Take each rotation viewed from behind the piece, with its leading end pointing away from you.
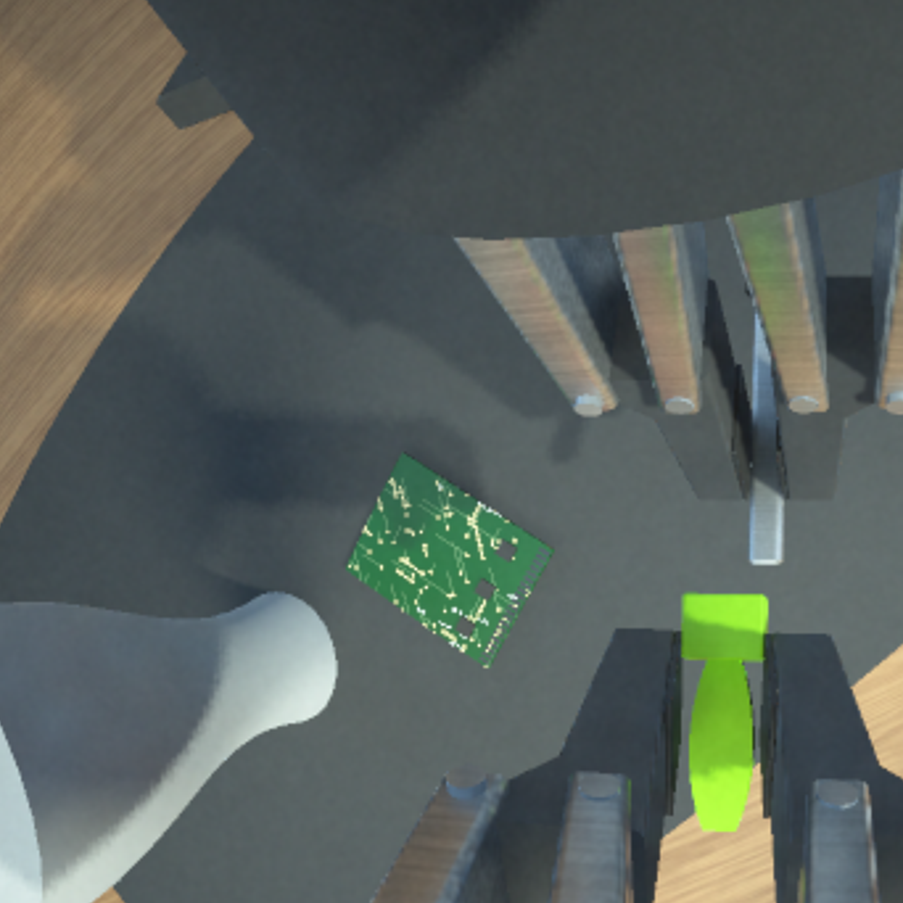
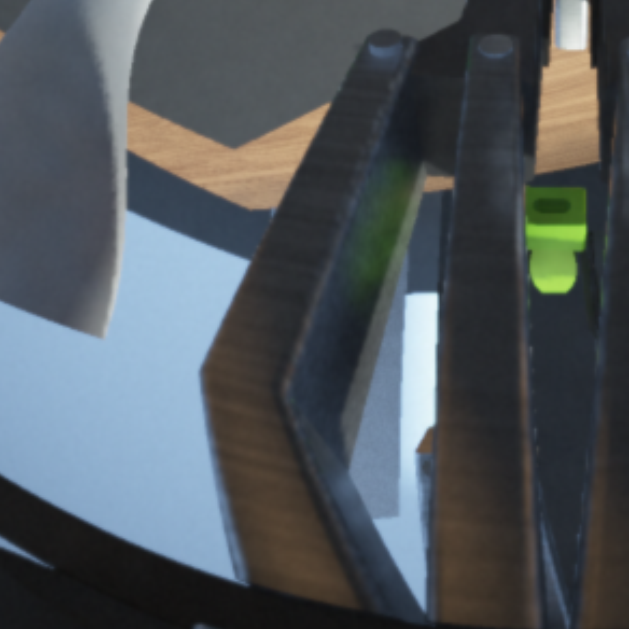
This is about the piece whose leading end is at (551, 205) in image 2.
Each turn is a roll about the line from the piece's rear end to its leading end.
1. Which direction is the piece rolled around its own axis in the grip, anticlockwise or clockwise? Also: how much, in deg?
Anticlockwise, 7 deg
